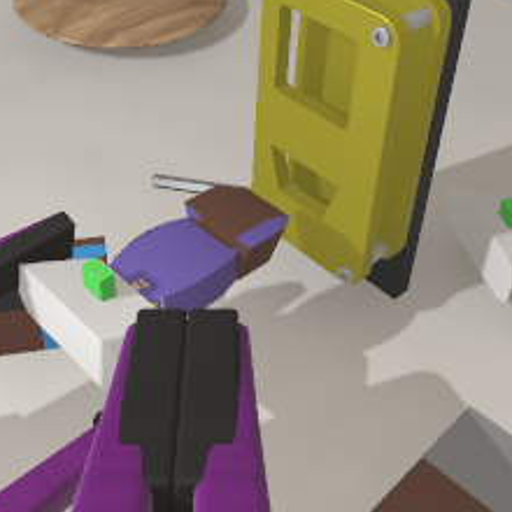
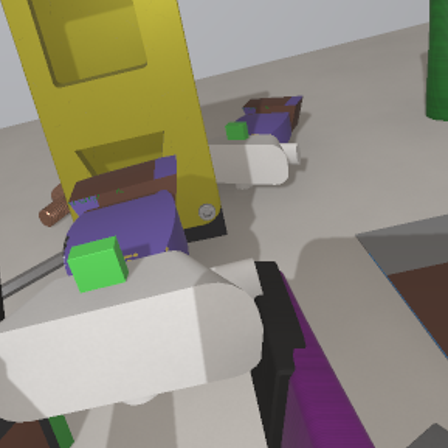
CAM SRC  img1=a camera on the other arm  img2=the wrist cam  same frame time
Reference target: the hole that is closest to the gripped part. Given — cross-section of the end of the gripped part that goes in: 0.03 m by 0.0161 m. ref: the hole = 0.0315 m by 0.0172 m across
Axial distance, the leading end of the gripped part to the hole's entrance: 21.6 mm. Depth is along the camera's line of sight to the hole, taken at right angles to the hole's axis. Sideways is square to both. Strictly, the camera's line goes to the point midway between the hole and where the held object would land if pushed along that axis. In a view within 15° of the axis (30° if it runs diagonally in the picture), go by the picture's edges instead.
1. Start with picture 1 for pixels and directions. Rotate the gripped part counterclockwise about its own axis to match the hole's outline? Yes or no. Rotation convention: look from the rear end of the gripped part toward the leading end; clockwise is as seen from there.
No
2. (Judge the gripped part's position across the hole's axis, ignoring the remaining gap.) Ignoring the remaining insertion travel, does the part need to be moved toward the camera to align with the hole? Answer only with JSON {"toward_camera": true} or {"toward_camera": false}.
{"toward_camera": false}
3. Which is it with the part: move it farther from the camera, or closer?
Move it farther from the camera, 4.7 mm.
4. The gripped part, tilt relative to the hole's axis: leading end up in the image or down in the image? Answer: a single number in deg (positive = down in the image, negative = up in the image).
1
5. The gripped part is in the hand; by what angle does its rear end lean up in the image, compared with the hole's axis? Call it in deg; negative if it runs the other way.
1
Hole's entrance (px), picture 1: [301, 184]
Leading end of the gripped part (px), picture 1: [267, 215]
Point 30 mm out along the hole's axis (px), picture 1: [237, 223]
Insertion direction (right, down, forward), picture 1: [0.73, -0.38, 0.56]
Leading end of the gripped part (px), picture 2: [135, 181]
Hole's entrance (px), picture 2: [125, 163]
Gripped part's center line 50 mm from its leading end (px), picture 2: [123, 273]
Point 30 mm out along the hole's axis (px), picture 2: [119, 203]
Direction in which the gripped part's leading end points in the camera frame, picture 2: [0.03, -0.35, 0.94]
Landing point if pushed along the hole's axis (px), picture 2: [137, 155]
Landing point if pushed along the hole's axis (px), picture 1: [313, 187]
